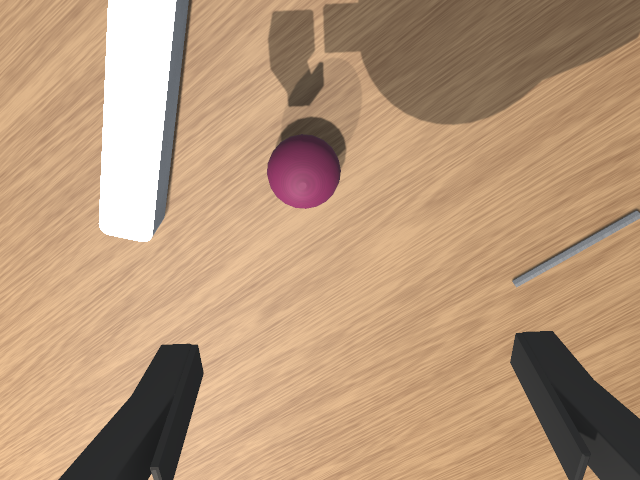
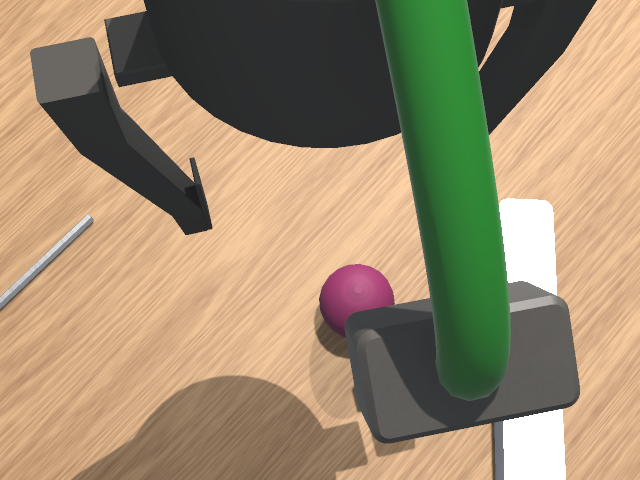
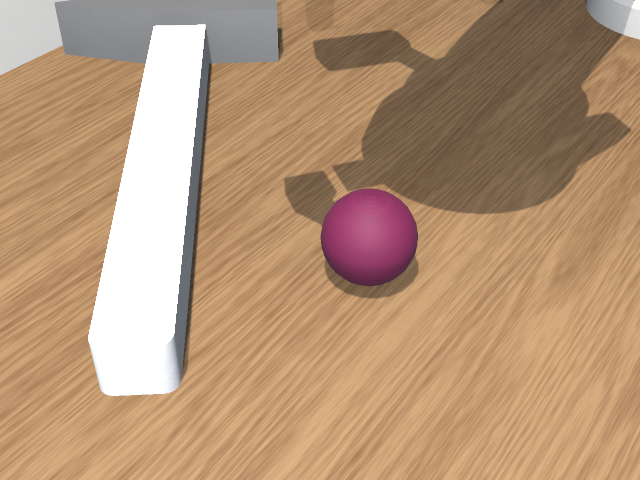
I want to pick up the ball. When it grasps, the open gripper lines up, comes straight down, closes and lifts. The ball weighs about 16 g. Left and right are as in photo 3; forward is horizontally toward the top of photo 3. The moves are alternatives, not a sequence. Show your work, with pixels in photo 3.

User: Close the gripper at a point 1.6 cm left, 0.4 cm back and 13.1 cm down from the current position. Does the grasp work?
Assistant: Open fingertips: (266, 252) and (467, 207)
Their height above the table: 2.2 cm
Way in: clear.
The fingers overlap it by 1.5 cm from their tips.
Width at the pads: 3.5 cm
Once gripped, the pads press on it about 10° from head-on.
Weight: about 16 g
Center of mass: (369, 237), 0.0 cm horizontally from the middle of where it's gripped
The pads can hold that.
Answer: Yes.

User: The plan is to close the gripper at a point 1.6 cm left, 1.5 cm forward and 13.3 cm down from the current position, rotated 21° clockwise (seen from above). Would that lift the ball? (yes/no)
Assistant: Open fingertips: (264, 201) and (471, 205)
Their height above the table: 2.0 cm
Way in: clear.
The fingers overlap it by 1.0 cm from their tips.
They only catch its edge, so the first finger pushes it aside.
Answer: no
